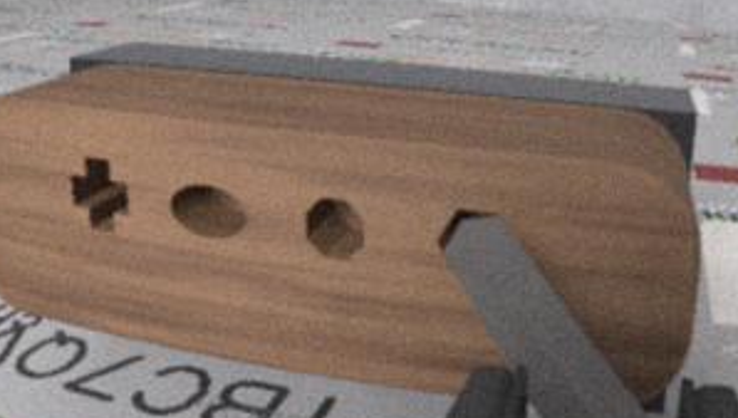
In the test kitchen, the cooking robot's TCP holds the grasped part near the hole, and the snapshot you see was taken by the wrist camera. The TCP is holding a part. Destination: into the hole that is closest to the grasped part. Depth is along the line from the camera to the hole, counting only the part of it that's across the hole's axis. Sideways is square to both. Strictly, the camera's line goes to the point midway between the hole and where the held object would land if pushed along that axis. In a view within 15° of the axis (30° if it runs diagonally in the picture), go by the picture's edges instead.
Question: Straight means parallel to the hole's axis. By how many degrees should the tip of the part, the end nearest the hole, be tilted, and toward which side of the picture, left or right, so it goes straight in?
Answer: 32° to the right
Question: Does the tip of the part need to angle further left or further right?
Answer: Further right
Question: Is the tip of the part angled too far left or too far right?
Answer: Too far left
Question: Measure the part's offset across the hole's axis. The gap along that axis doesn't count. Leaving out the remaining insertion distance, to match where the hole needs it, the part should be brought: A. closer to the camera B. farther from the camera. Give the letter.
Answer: B
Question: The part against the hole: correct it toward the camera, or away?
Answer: away
